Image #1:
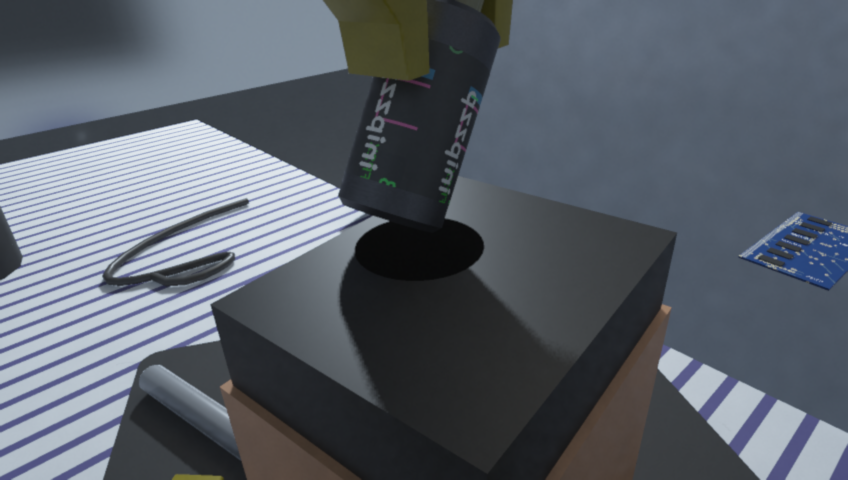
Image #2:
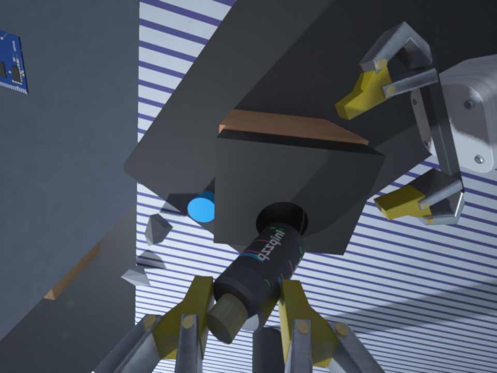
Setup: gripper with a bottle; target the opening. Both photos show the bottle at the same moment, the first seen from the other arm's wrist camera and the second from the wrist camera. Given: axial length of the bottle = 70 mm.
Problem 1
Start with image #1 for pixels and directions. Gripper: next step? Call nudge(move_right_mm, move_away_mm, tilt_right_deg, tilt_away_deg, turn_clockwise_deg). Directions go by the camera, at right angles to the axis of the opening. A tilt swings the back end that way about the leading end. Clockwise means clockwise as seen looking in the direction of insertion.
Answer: nudge(8.3, -3.9, -21, -25, 0)
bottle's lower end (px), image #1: (388, 218)
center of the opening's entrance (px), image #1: (419, 245)
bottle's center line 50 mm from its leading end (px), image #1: (440, 46)
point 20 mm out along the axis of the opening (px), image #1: (416, 179)
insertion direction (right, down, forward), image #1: [0.04, 0.87, 0.48]
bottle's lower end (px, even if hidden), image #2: (284, 240)
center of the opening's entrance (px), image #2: (281, 224)
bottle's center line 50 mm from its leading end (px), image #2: (244, 294)
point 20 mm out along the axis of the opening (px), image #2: (285, 244)
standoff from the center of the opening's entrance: 7.2 mm
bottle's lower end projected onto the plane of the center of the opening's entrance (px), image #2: (283, 234)
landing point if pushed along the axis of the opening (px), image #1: (389, 240)
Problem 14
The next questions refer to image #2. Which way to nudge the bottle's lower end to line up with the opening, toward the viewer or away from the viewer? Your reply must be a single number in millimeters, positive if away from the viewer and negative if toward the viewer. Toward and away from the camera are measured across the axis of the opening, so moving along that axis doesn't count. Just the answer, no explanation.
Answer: -9.2
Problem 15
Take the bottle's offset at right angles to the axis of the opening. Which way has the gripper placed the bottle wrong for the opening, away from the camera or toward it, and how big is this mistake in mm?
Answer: Away from the camera, 9.2 mm.
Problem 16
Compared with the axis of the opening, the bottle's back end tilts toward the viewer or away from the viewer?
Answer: toward
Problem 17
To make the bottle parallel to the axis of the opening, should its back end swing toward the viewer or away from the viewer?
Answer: away
